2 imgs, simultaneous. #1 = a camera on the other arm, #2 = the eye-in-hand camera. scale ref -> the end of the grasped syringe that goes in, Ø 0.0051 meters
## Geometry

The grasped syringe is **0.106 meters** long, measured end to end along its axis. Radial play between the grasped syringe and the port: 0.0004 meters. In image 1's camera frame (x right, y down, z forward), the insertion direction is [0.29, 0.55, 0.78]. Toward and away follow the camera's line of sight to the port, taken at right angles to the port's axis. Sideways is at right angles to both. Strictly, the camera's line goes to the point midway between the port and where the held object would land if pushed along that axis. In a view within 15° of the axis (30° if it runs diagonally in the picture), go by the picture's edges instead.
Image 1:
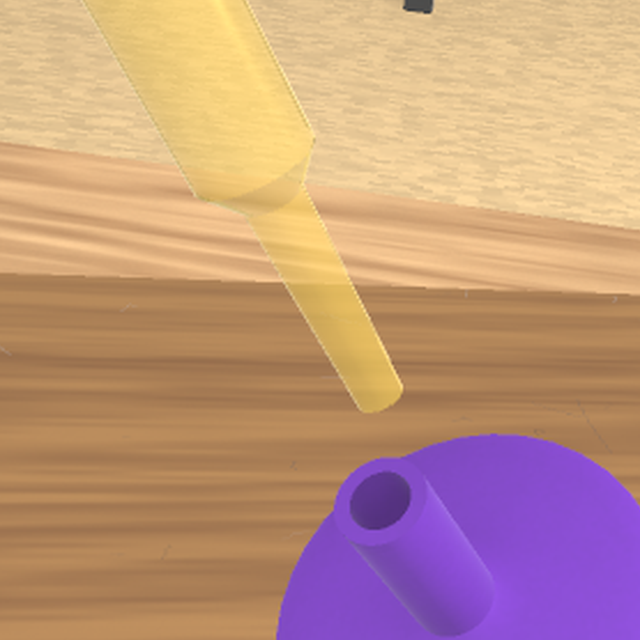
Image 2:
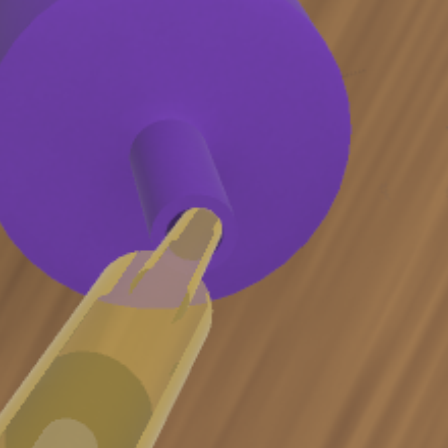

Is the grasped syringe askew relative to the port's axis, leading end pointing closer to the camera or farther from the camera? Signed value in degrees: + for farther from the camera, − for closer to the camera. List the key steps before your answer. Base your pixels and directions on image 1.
If it were straight, the grasped syringe would be seen about 39° from end-on
It's seen about 59° from end-on
Its tail end leans 59 - 39 = 20° farther from the camera, so its leading end points closer to the camera
So: -20

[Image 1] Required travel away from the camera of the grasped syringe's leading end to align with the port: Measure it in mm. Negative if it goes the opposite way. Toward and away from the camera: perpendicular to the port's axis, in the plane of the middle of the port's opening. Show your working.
Image 1: leading end at [380, 396], port at [380, 500]
Image 2: leading end at [200, 228], port at [194, 234]
Let g be the gap along the axis, d the offset away from image 1's camera, and s the offset to the right in image 1
s ≈ 5.2 mm
In image 1 it looks 6.9 mm out along the axis: 0.58 g + 0.81 d - 0.03 s = 6.9
In image 2 it looks -0.4 mm out along the axis: 0.44 g - 0.37 d - 0.82 s = -0.4
Solving: g = 10.1 mm, d = 1.5 mm
So: -1.5

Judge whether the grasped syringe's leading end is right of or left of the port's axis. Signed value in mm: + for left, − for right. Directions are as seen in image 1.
-5.2

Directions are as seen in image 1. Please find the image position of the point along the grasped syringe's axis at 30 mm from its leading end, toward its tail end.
[208, 79]

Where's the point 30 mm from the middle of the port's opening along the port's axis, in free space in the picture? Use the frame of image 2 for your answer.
[243, 384]

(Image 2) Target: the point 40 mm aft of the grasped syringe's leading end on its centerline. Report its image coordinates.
[105, 385]

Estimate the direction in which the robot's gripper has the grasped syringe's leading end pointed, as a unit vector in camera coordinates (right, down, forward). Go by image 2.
[0.32, -0.22, 0.92]

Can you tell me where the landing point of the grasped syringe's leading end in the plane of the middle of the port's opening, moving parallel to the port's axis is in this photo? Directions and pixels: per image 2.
[186, 186]

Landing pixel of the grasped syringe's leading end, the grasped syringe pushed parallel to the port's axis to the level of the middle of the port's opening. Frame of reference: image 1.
[419, 455]

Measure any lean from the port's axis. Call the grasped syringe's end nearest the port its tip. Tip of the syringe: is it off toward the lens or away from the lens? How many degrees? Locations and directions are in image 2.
Away from the lens, 13°
